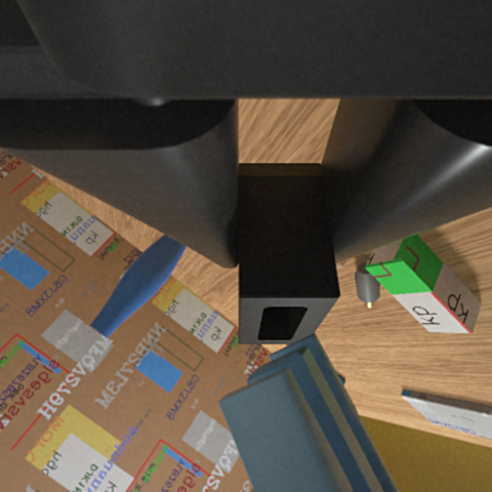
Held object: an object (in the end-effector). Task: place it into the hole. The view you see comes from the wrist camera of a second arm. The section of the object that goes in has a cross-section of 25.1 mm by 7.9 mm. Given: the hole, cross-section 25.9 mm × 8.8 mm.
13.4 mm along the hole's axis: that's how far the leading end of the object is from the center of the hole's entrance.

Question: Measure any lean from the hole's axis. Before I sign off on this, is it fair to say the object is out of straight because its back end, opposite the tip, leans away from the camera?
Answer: Yes
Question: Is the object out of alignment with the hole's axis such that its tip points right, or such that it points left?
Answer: Left
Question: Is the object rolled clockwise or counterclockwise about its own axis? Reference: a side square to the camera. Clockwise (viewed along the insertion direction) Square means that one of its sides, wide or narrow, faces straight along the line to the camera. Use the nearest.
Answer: Counterclockwise
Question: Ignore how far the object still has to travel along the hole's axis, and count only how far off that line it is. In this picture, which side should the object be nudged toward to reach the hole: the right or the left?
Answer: It should be nudged toward the right.
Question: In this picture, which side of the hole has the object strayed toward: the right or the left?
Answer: It has strayed toward the left.
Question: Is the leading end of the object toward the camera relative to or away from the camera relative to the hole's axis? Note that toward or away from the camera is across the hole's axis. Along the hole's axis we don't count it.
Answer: Toward
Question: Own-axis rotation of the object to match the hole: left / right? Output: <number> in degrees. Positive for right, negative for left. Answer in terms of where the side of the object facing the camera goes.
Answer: +26
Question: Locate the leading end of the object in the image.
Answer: [276, 360]
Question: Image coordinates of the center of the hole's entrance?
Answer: [279, 325]
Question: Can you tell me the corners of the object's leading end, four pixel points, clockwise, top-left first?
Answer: [216, 402], [272, 353], [315, 332], [283, 372]
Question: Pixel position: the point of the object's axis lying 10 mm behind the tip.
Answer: [314, 436]
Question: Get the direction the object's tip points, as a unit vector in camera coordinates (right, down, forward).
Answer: [-0.44, -0.87, 0.22]
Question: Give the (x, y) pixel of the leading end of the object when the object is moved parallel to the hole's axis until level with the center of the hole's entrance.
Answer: [271, 266]
